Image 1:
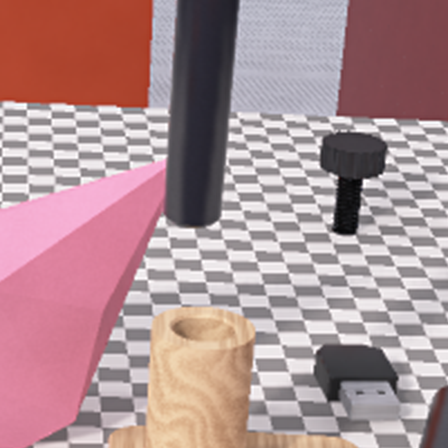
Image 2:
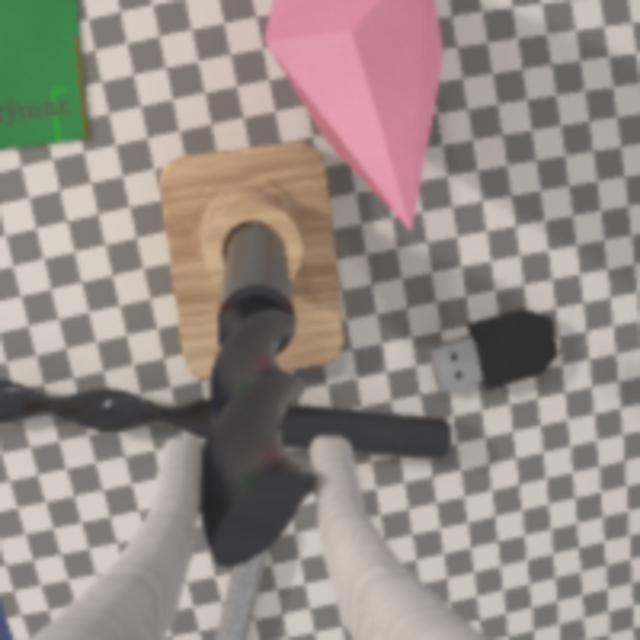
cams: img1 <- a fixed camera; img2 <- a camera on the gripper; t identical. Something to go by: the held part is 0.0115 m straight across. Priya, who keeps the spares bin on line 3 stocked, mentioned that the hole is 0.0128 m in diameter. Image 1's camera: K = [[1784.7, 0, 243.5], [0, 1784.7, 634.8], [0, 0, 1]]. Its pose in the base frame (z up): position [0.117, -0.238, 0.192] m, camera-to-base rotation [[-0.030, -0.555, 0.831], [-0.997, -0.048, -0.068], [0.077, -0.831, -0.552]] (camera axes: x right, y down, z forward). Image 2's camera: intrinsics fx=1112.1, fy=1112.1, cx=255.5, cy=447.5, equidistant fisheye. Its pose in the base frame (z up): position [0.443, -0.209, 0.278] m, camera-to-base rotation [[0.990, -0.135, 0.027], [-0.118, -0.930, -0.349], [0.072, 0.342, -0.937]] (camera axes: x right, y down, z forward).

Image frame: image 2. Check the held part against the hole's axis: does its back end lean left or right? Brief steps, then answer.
Leading end at (256, 252)
50 mm back along its center line: (256, 316)
If it were straight, that would be at (280, 310)
The difference has a component of 23.9 px left
At about 6.66 px/mm, that's 23.9 / 6.66 = 3.6 mm
Its back end leans asin(3.6 / 50) = 4° that way, so its leading end points right
So: Left
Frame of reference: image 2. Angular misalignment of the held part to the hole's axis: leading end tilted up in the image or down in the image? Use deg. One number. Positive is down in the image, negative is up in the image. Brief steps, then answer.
Leading end at (256, 252)
50 mm back along its center line: (256, 316)
If it were straight, that would be at (280, 310)
The difference has a component of 5.6 px down in the image
At about 6.49 px/mm, that's 5.6 / 6.49 = 0.9 mm
Its back end leans asin(0.9 / 50) = 1° that way, so its leading end points up in the image
So: -1
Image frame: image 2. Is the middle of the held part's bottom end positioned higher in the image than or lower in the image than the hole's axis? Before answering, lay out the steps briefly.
Leading end at (256, 252), hole at (252, 251)
Gap along the axis ≈ 23.0 mm
Pushed straight in, it lands at (248, 234)
Its miss has a component of 17.4 px up in the image
Scale that way ≈ 4.6 px/mm
Offset = 17.4 / 4.6 = 3.8 mm
So: Higher
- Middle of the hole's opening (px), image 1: (203, 327)
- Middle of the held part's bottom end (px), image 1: (191, 218)
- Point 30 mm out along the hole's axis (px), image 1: (213, 184)
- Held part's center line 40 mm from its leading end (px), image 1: (207, 15)
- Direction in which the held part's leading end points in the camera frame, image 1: [-0.09, 0.79, 0.61]
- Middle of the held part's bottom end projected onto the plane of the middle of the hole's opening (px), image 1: (184, 327)
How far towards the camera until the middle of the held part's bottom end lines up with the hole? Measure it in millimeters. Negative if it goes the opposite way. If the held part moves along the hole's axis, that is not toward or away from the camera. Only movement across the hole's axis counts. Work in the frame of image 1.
-0.6
